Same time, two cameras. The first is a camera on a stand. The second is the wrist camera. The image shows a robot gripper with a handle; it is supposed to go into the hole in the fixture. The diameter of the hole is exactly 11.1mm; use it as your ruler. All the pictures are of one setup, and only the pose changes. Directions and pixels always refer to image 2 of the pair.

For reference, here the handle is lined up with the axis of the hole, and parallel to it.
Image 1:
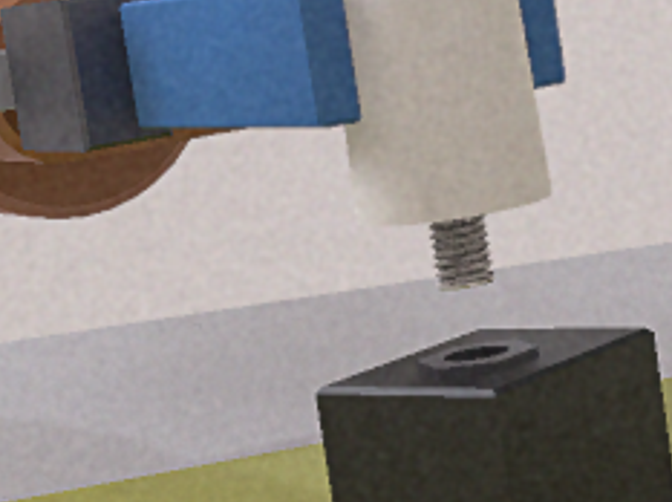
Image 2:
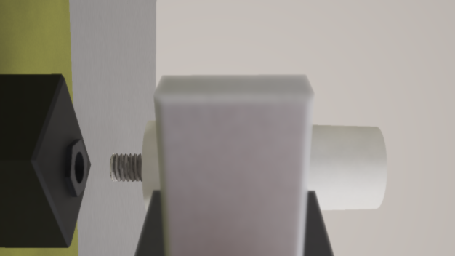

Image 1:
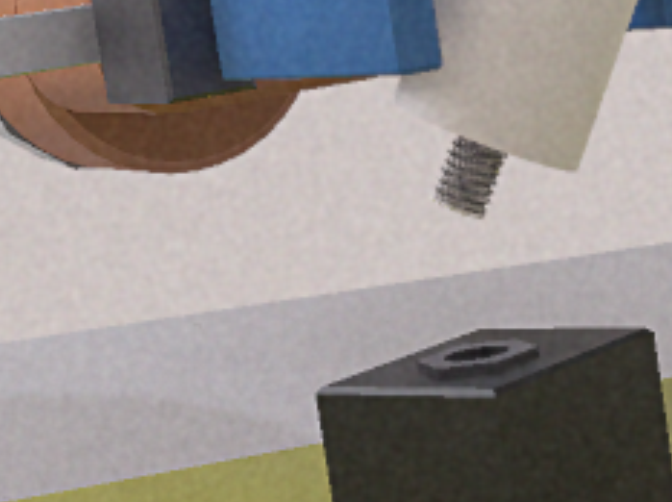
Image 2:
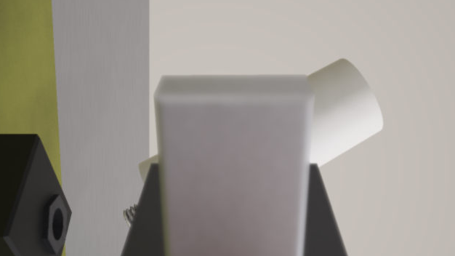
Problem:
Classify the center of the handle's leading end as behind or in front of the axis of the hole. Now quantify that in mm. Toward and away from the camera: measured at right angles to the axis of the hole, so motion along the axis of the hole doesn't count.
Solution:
1.4 mm behind

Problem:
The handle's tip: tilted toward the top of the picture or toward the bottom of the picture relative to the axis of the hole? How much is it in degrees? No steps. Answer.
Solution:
29 degrees down

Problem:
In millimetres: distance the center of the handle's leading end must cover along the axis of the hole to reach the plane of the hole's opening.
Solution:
24.5 mm

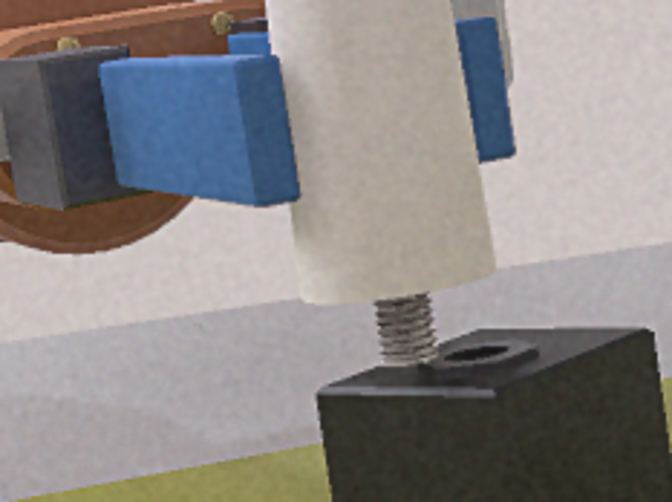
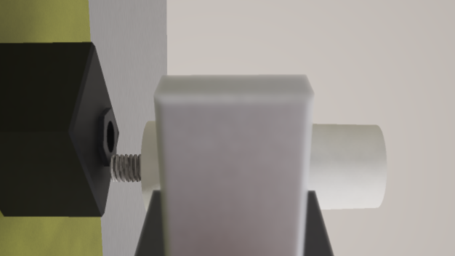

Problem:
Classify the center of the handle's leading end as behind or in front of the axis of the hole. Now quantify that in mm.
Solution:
0.9 mm behind

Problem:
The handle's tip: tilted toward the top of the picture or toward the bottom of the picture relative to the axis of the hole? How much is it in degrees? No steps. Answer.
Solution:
0 degrees

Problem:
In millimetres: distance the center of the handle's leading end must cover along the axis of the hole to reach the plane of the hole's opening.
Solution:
0.7 mm

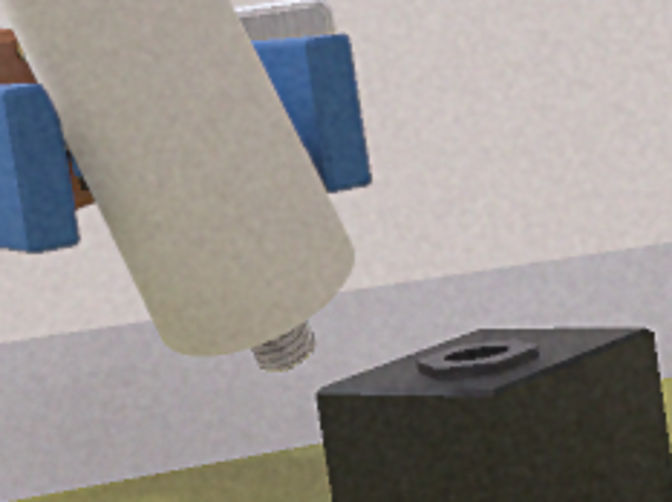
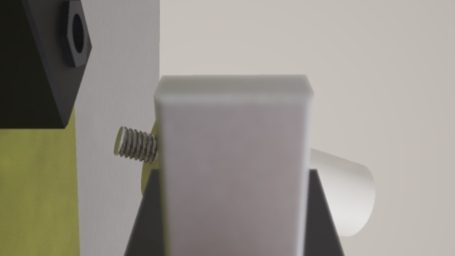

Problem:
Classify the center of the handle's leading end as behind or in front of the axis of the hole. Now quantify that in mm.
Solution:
11.5 mm behind

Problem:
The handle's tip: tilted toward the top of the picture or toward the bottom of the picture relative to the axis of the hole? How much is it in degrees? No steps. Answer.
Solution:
17 degrees up

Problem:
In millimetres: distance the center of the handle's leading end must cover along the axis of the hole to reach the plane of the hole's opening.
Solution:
7.7 mm
